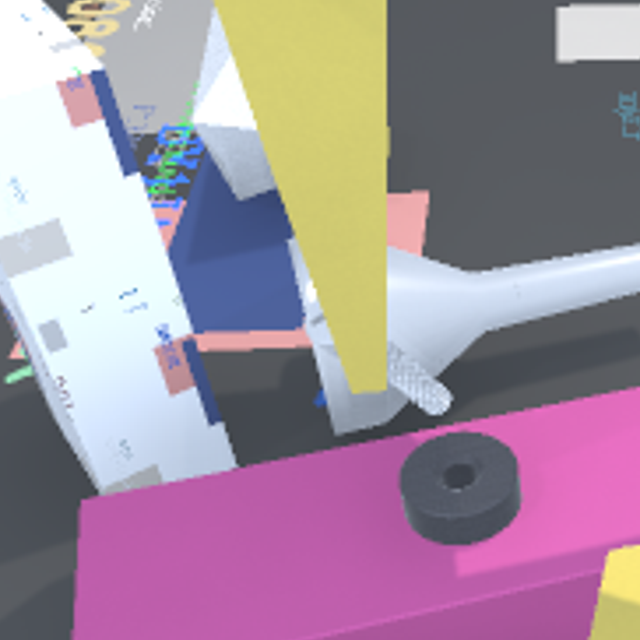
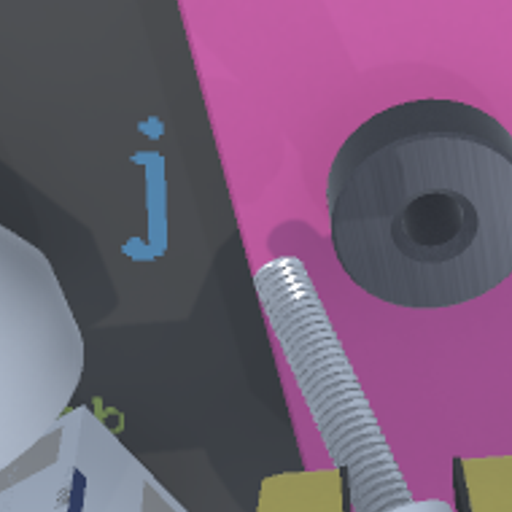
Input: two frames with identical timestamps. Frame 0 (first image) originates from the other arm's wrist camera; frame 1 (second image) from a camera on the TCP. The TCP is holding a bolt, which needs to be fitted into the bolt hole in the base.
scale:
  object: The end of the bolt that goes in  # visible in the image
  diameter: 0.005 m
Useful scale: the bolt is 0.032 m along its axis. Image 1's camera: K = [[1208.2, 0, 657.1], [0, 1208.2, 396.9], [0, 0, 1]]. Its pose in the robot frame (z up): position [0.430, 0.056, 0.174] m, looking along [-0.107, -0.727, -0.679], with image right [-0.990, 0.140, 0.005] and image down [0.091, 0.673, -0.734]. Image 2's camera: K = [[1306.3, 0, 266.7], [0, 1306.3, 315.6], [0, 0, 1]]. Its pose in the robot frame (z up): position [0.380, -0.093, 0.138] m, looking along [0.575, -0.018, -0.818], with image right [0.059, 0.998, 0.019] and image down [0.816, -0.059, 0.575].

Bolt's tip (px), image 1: (438, 402)
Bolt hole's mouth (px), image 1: (458, 471)
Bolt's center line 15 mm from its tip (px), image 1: (392, 363)
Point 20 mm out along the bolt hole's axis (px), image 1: (444, 376)
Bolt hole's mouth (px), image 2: (434, 226)
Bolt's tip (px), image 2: (277, 272)
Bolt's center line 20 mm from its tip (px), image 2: (362, 456)
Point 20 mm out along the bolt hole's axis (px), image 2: (465, 358)
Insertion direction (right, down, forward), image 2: [-0.02, -0.57, 0.82]
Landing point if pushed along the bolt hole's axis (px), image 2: (276, 261)
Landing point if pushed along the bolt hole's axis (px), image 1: (439, 410)

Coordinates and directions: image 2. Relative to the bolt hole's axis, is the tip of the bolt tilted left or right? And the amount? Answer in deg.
Left, 16°

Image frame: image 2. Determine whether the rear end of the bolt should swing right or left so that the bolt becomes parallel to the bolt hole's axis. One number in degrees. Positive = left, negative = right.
16

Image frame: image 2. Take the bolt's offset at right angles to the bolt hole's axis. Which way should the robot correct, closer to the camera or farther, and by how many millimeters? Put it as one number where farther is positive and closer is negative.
-1.4 mm

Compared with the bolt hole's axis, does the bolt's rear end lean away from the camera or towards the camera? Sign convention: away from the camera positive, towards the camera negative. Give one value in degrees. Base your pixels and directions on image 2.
25

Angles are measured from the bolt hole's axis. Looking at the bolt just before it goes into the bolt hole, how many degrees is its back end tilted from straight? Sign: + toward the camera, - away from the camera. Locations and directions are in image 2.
-25°

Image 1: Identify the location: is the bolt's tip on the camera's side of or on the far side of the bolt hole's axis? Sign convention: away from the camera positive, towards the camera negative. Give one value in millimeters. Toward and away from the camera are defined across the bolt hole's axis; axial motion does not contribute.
14.7

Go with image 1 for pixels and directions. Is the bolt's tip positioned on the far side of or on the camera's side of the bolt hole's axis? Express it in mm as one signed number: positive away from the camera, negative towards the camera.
14.7
